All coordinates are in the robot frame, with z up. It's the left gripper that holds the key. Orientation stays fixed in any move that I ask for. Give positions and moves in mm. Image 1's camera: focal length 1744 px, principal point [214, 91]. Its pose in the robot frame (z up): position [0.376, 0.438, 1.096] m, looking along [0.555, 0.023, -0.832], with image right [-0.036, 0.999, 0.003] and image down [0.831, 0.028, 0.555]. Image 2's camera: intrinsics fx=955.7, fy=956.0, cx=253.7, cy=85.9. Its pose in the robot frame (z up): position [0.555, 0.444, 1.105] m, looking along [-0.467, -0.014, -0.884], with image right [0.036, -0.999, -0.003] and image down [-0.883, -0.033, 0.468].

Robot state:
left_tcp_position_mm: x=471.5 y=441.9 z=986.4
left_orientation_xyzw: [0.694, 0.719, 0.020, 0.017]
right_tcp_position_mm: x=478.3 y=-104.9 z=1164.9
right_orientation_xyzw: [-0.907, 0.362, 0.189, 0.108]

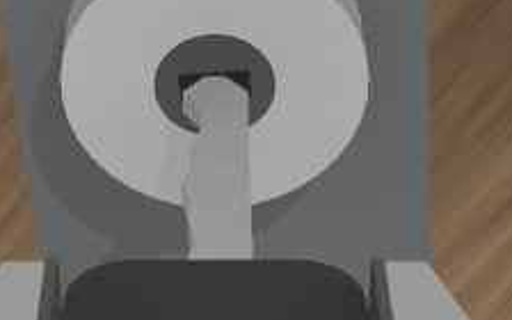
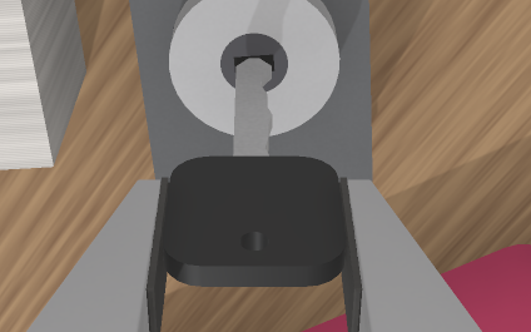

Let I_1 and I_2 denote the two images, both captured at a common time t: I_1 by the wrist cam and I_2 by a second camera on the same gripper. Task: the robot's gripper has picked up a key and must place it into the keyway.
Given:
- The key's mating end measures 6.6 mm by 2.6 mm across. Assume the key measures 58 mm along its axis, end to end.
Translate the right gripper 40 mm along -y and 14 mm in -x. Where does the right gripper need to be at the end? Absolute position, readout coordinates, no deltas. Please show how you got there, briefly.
Now at x=478.3 y=-104.9 z=1164.9
Move by x=-14.0 y=-40.0 z=0.0
x: 478.3 - 14.0 = 464.3
y: -104.9 - 40.0 = -144.9
z: 1164.9 + 0.0 = 1164.9
Answer: x=464.3 y=-144.9 z=1164.9
